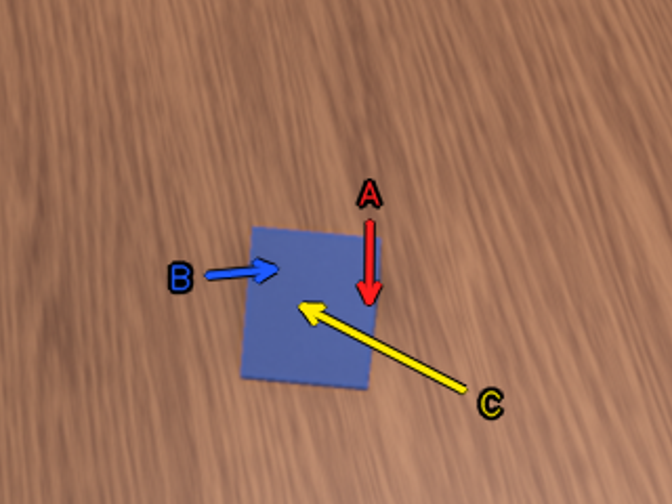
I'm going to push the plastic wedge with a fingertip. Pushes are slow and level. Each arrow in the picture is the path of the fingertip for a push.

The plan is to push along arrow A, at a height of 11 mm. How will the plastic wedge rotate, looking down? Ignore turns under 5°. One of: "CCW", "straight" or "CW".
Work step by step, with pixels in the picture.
The push goes from [370, 222] to [369, 301].
In the picture, it goes mostly down.
The center of mass is at [313, 298].
The push's line passes right of the center of mass.
Pushing down, right of the center of mass, turns it clockwise.
Answer: CW
